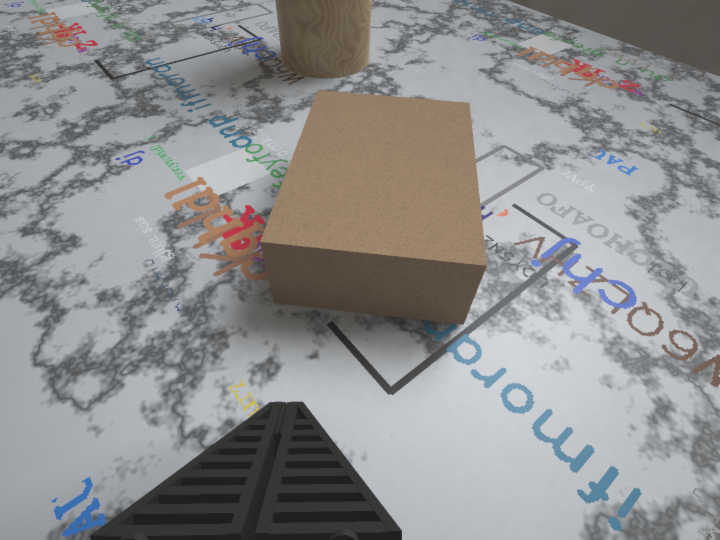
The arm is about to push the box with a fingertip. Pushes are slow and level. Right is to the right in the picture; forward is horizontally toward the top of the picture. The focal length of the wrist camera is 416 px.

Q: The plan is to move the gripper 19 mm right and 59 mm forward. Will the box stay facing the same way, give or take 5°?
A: Yes

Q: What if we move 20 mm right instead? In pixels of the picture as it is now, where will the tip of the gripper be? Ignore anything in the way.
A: (353, 417)

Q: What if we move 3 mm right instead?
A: (296, 416)

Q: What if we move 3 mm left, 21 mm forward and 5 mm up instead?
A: (281, 344)
